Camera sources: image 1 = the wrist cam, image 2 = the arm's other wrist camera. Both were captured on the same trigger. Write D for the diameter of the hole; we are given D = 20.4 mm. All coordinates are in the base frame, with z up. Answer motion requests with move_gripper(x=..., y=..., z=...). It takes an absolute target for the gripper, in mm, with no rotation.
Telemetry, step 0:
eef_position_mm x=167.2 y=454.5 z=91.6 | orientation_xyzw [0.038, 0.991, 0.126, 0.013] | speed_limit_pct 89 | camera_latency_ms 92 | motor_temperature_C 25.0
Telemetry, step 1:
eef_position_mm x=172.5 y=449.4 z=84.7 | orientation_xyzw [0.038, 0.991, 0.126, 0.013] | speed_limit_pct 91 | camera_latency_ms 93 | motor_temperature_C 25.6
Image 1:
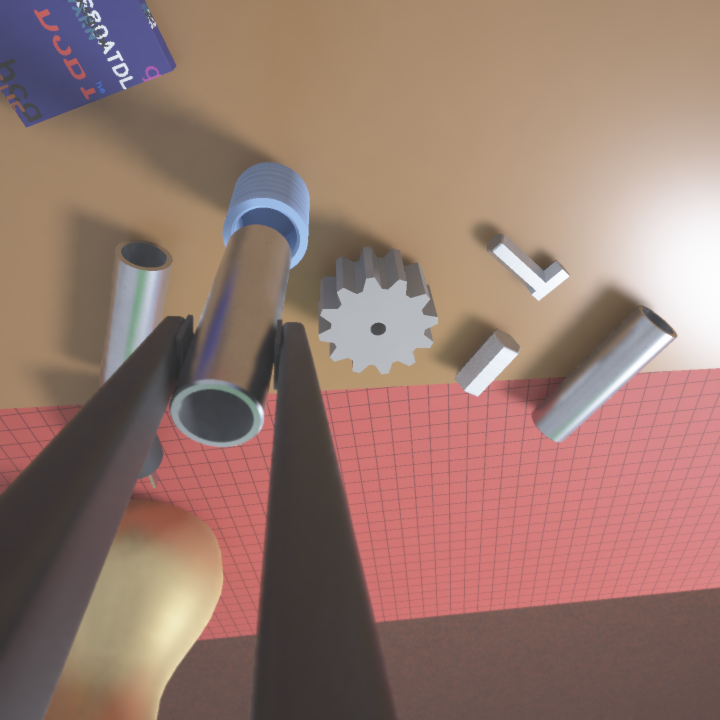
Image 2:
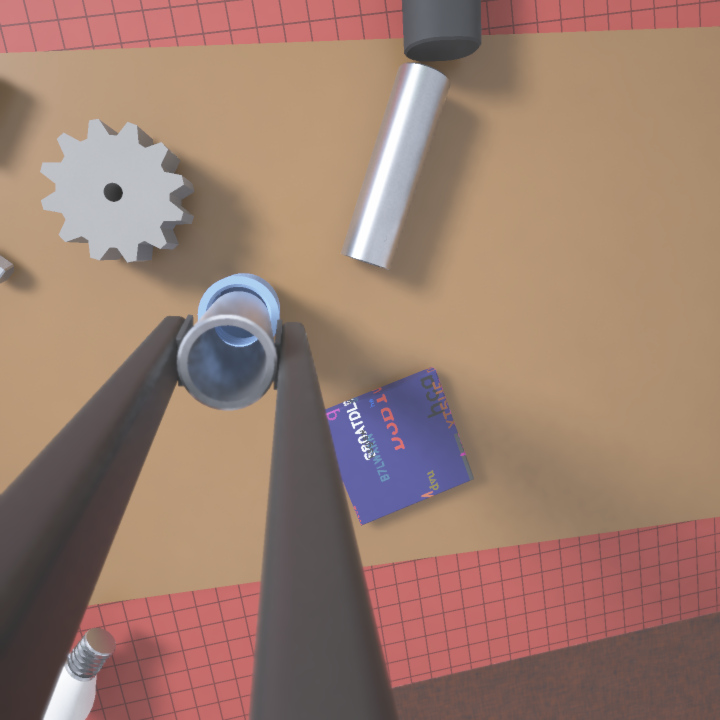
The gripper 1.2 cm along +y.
move_gripper(x=172.5, y=461.4, z=84.7)
